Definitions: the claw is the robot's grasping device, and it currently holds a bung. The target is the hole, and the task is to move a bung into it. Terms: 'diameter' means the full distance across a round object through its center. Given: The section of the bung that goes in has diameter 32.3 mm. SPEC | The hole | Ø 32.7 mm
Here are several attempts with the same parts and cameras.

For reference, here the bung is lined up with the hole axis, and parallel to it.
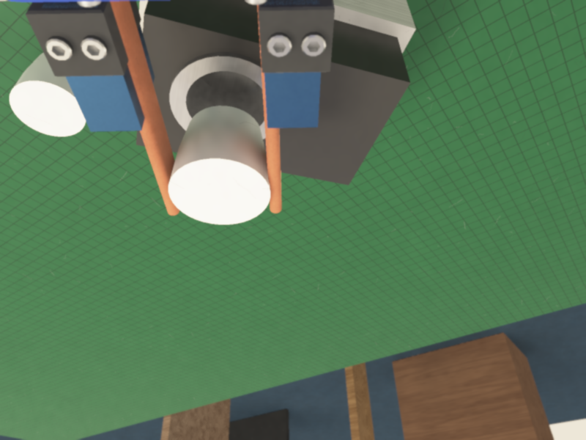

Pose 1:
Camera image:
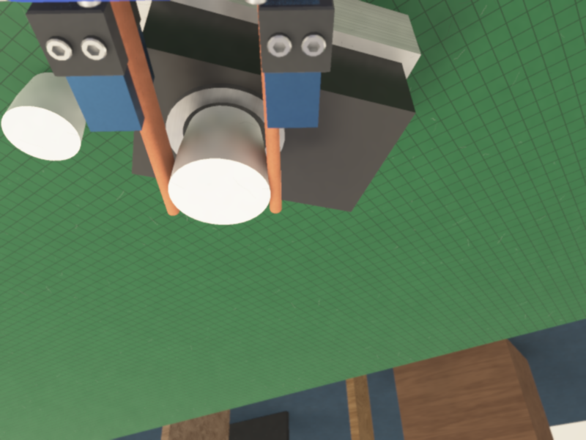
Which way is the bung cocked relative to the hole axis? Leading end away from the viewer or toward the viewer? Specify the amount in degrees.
0°
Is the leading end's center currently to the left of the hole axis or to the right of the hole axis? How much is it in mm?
0 mm
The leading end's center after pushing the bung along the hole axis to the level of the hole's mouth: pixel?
[225, 131]

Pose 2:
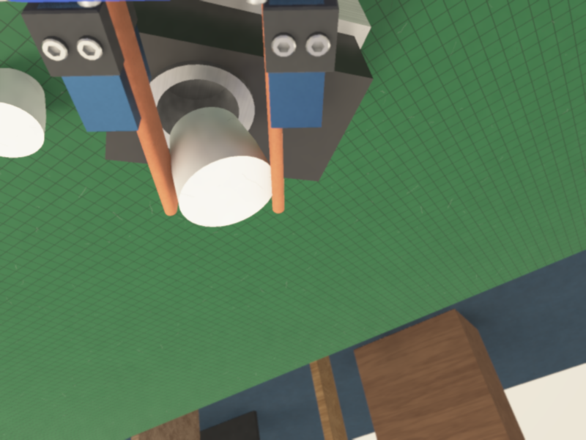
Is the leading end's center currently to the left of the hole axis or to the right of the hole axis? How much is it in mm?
2 mm right
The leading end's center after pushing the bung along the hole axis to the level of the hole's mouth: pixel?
[203, 107]

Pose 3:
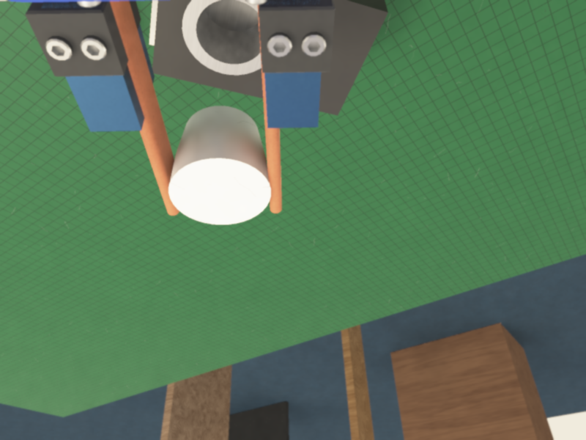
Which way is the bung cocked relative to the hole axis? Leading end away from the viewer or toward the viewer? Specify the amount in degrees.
1° away
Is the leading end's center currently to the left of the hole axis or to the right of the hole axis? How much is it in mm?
0 mm
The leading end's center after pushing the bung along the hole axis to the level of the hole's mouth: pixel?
[231, 33]

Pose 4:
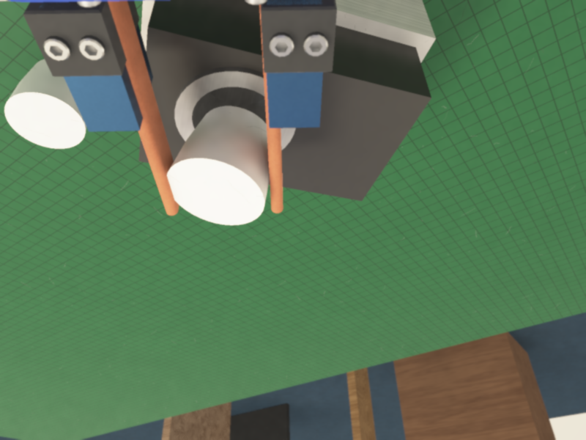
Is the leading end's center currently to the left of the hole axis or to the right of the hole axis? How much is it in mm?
1 mm right
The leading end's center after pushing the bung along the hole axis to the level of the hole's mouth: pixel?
[237, 129]

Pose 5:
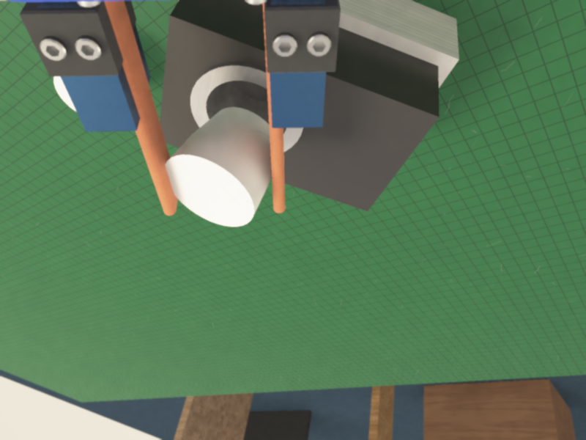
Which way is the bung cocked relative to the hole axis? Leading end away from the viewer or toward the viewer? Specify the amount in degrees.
4° toward
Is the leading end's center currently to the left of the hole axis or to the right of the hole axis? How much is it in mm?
3 mm right
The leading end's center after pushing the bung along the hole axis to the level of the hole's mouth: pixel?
[253, 116]

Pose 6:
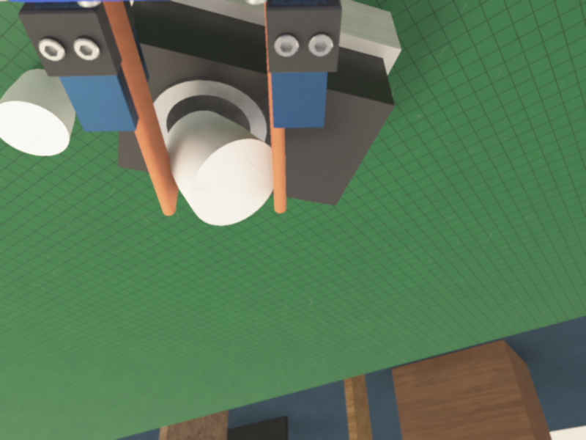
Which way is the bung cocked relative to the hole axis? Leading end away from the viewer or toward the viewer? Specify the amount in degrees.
18° away
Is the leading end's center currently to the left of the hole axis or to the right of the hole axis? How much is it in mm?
3 mm left
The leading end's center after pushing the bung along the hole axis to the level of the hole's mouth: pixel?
[200, 129]

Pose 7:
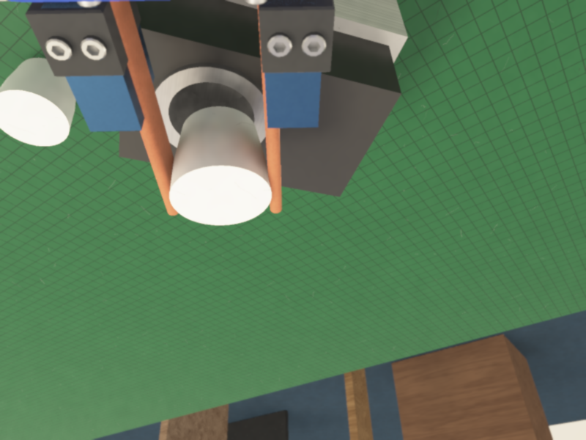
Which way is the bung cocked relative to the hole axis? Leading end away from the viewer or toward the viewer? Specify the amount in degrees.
4° toward
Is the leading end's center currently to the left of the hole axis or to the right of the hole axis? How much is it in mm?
3 mm right
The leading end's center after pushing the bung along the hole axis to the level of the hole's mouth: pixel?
[221, 117]
